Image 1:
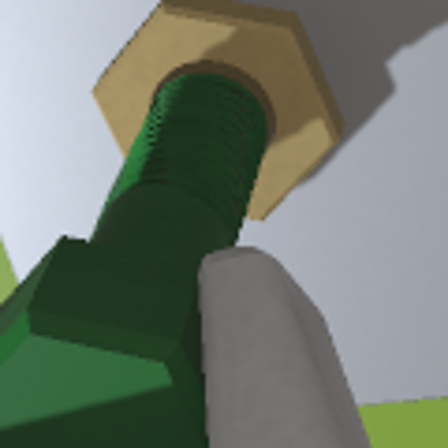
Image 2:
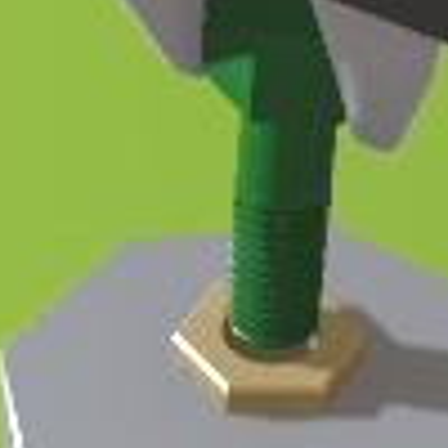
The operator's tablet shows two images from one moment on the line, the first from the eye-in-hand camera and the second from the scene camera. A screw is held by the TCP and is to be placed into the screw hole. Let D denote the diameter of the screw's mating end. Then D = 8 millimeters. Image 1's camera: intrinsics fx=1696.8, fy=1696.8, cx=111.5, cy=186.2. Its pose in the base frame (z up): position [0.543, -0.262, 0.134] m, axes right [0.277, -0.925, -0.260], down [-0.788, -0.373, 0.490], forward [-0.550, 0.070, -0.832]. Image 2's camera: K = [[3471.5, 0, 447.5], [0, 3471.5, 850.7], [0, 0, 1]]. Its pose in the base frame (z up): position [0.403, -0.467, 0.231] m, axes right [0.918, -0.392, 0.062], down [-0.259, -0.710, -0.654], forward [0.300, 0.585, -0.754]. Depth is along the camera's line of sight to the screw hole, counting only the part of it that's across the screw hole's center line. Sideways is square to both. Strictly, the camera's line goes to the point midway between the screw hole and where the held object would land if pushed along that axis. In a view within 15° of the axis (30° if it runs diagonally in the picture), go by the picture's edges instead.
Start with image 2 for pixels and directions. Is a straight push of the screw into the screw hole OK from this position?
Not yet. Tilt the screw's rear end 2° to the left, pivoting on its tip. Then push it straight in.
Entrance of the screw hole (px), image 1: (212, 118)
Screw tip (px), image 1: (208, 125)
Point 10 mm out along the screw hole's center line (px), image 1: (176, 195)
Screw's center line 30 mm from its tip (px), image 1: (100, 402)
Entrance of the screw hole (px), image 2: (271, 331)
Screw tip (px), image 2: (272, 320)
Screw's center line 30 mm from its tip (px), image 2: (296, 26)
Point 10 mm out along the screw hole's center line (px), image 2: (274, 237)
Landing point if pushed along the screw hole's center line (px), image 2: (272, 331)
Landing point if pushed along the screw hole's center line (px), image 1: (212, 117)
